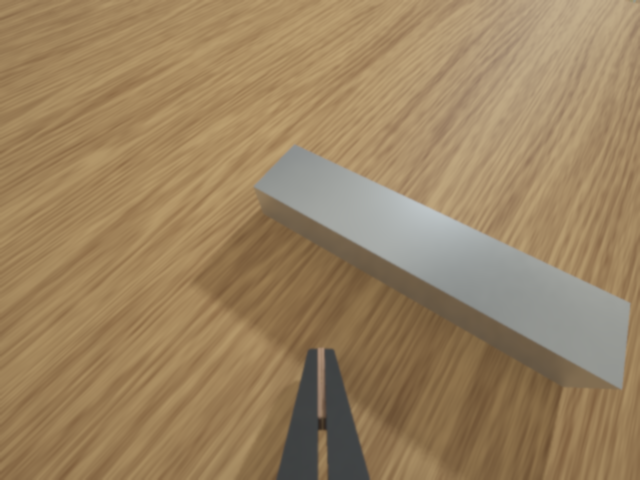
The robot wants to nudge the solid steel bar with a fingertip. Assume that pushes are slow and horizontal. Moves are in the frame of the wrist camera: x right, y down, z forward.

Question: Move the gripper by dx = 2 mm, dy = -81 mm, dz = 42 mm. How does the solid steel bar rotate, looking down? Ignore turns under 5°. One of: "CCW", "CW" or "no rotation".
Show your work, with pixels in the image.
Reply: The push goes from (321, 353) to (323, 180).
In the image, it goes mostly up.
The center of mass is at (410, 249). Projected to the push's height, it's at (407, 254).
The push's line passes left of the center of mass.
Pushing up, left of the center of mass, turns it clockwise.
Answer: CW

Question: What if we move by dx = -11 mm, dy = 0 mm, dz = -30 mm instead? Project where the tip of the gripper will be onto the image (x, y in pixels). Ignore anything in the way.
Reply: (284, 397)

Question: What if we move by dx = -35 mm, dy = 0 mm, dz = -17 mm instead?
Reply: (217, 375)
